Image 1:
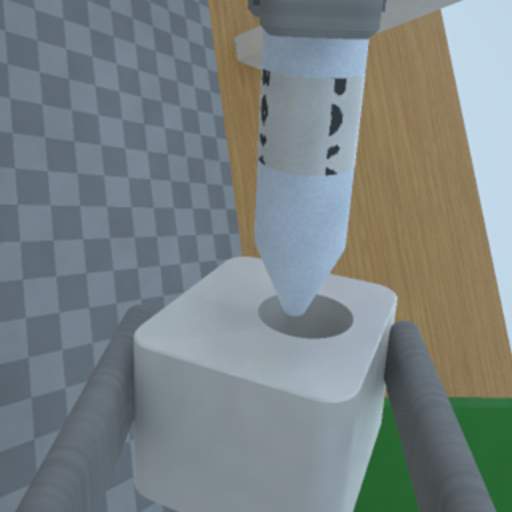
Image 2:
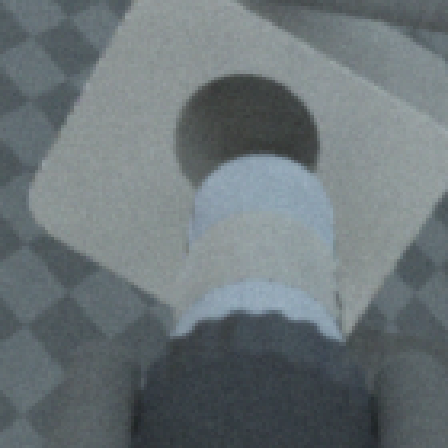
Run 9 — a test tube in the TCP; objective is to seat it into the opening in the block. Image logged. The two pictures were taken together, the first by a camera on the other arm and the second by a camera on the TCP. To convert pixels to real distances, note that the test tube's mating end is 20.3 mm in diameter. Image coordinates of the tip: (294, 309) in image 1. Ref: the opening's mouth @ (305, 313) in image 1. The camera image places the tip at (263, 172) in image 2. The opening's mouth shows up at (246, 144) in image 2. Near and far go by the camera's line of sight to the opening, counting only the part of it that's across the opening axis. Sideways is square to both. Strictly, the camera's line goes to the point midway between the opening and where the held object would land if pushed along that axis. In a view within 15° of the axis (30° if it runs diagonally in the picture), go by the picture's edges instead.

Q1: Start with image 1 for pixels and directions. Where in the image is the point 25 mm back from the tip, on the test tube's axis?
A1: (301, 212)
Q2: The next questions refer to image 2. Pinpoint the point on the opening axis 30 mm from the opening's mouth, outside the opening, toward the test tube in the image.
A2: (213, 218)
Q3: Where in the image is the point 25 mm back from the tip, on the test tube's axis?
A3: (261, 241)
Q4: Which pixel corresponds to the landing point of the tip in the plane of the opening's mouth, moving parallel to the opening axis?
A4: (265, 166)
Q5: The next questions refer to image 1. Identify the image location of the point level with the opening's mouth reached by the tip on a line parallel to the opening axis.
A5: (293, 320)
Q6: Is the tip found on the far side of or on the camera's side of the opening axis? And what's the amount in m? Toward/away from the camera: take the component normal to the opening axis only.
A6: 0.0038 m to the camera's side
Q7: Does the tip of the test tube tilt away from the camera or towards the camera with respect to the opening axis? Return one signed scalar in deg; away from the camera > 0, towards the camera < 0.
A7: 7
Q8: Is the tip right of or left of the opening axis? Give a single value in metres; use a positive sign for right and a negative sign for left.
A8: -0.0028
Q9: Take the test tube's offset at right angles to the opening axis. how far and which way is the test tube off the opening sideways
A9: 2.8 mm left
